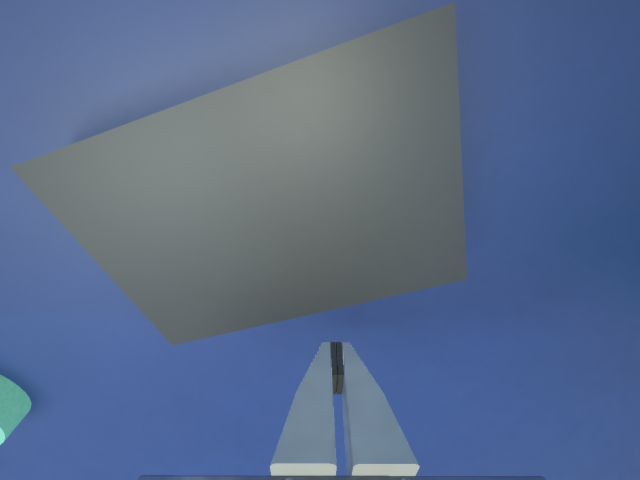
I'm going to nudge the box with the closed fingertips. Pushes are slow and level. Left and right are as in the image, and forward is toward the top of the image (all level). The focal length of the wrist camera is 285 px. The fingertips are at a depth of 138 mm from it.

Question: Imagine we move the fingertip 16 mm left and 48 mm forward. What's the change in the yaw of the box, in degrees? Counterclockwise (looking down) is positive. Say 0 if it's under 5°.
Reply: 0
